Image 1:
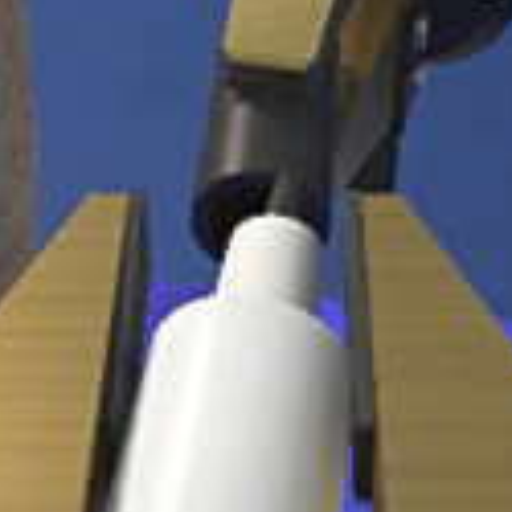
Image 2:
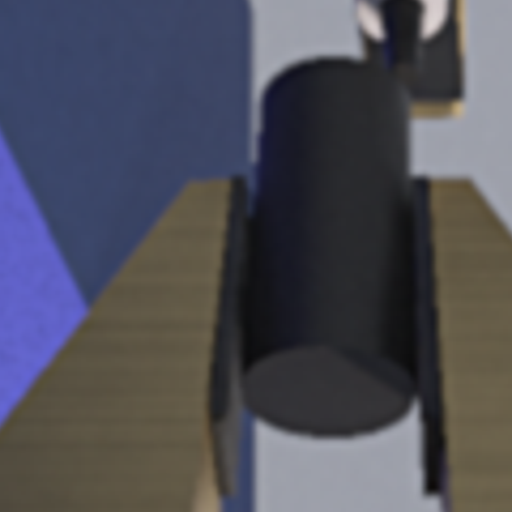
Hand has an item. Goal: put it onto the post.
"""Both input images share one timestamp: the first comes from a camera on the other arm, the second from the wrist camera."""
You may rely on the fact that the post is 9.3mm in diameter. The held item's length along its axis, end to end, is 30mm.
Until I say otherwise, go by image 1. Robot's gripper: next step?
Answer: Swing the item's back end 3.9° right, pivoting on its leading end. Shift the item 2 mm right and 7 mm towards the camera. Then slide it straight on.

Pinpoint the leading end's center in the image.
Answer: (259, 226)

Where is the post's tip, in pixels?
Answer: (290, 184)

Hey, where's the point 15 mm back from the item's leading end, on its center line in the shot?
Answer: (270, 132)

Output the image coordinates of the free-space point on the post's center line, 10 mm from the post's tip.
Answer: (303, 120)

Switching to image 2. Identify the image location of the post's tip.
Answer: (404, 75)

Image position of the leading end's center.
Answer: (334, 105)

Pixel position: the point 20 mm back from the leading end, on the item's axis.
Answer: (330, 284)

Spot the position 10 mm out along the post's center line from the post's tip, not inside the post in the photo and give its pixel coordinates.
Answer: (407, 154)

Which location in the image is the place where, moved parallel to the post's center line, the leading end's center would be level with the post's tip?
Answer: (335, 100)

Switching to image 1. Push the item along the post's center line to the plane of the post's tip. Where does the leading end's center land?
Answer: (258, 230)
